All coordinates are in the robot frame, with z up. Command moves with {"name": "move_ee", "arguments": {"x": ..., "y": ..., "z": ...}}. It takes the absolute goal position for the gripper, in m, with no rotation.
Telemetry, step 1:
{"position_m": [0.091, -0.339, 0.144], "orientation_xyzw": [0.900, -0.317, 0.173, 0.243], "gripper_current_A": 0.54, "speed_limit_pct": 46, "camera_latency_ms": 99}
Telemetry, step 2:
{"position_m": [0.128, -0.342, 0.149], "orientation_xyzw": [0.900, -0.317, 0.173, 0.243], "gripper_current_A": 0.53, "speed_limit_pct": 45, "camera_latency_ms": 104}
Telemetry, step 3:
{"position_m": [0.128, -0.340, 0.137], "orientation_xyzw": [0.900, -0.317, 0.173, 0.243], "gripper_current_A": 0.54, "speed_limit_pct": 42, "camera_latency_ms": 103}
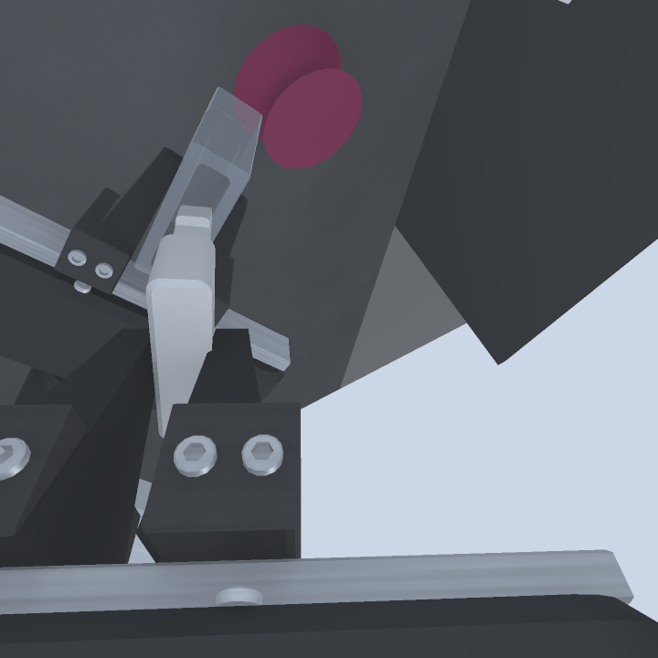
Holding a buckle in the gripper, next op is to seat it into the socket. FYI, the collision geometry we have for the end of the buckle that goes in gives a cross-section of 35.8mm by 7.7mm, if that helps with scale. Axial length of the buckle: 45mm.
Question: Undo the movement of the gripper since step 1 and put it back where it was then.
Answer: {"name": "move_ee", "arguments": {"x": 0.091, "y": -0.339, "z": 0.144}}
